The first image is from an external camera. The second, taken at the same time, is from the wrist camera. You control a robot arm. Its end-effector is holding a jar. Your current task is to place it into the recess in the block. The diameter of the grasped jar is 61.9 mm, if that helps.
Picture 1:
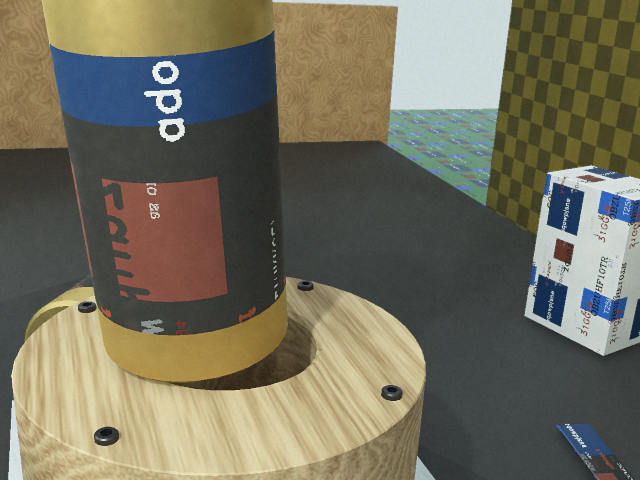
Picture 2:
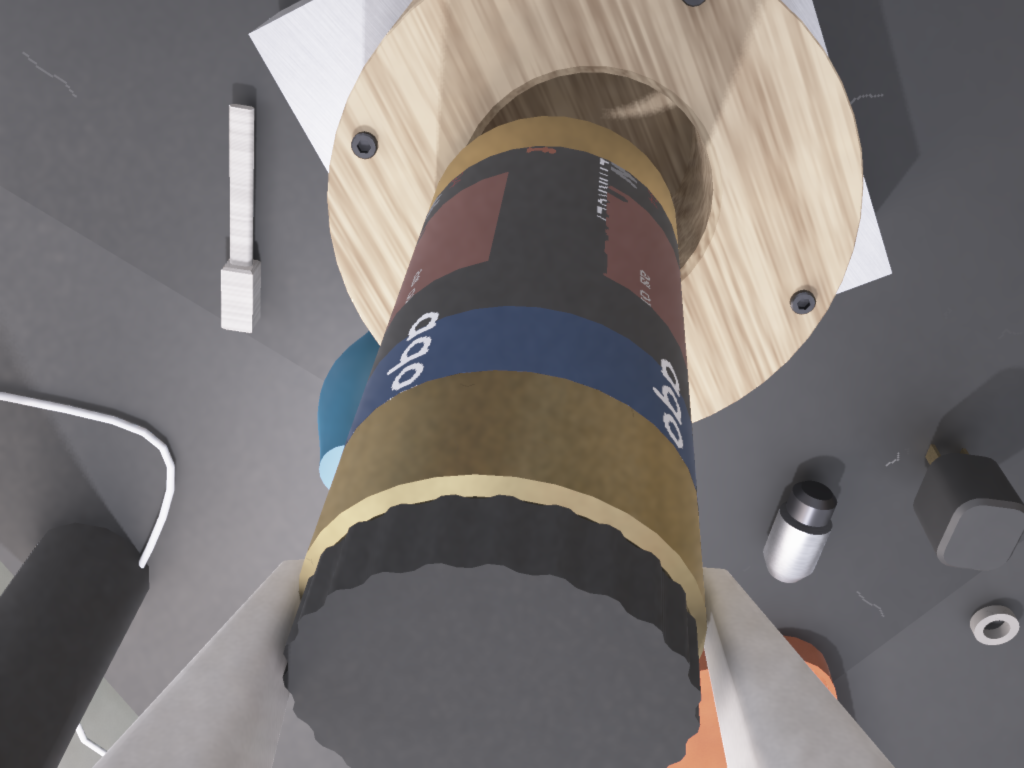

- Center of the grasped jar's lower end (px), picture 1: (197, 331)
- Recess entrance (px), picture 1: (226, 339)
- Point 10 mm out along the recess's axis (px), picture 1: (226, 313)
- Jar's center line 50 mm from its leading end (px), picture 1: (182, 195)
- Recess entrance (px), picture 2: (588, 201)
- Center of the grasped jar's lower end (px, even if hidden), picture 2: (552, 230)
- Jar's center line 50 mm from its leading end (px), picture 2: (536, 345)
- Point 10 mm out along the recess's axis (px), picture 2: (589, 216)
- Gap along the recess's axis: 5 mm
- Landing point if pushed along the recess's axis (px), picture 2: (552, 222)
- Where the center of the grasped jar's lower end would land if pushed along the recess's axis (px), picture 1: (197, 345)

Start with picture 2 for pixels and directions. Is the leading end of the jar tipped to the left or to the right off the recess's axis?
Right

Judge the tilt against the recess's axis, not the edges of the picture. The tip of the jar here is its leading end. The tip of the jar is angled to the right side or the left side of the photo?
It is angled to the right side.

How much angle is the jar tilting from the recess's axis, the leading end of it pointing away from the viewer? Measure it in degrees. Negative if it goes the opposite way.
-6.6

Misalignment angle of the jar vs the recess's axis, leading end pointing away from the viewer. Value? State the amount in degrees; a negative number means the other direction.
-6.6

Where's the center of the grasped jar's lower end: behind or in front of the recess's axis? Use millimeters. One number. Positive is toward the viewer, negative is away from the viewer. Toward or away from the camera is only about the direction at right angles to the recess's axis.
-5

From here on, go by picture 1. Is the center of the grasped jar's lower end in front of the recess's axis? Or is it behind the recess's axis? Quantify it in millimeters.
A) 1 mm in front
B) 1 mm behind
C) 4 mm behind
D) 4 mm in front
D

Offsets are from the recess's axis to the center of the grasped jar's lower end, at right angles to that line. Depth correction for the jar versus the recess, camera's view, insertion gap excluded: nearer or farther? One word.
farther
